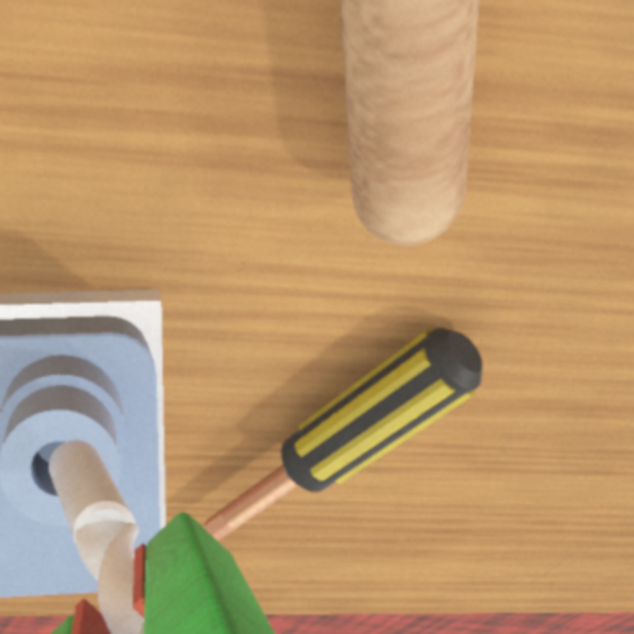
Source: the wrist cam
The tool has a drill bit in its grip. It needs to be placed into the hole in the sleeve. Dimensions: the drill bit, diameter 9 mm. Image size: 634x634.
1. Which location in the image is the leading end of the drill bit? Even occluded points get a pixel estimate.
(74, 463)

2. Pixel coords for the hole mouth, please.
(59, 469)

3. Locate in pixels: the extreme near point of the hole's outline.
(60, 441)

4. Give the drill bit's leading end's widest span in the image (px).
42 px

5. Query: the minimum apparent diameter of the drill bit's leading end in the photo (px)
39 px

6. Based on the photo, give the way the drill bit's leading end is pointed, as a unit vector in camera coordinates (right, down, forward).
[-0.22, -0.29, 0.93]

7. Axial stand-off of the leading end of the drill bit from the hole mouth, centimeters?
0.5 cm

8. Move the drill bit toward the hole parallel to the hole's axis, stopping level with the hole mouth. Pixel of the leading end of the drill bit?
(74, 455)

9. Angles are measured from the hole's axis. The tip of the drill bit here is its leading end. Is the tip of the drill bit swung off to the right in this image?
No.

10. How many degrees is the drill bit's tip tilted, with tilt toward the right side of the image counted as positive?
-8°

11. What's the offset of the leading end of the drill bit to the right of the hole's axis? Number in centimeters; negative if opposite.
0.3

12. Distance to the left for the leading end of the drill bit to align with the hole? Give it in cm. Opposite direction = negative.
0.3

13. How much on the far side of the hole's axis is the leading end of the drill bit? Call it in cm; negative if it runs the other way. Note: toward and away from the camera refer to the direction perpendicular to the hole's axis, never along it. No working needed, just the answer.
-0.3

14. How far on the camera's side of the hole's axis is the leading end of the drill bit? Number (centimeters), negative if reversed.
0.3
